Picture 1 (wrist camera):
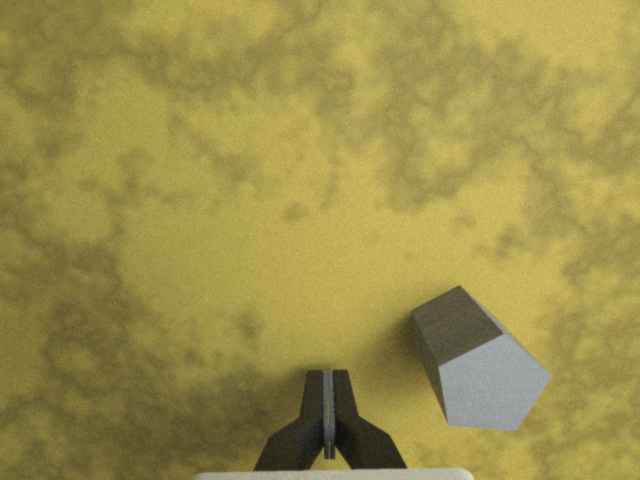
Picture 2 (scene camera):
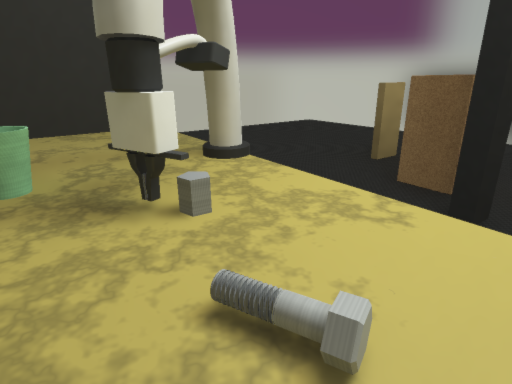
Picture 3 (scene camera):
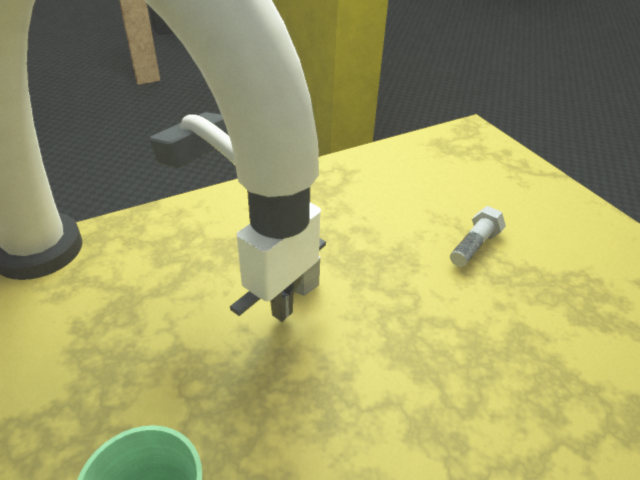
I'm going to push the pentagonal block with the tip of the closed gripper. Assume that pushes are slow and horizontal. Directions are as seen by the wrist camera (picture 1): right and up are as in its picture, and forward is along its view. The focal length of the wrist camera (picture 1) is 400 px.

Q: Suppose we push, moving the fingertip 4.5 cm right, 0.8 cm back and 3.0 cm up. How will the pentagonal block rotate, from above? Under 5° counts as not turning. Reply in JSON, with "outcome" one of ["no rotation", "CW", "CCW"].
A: {"outcome": "CW"}

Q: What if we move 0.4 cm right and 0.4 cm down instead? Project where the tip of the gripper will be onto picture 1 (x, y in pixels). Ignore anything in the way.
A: [337, 395]
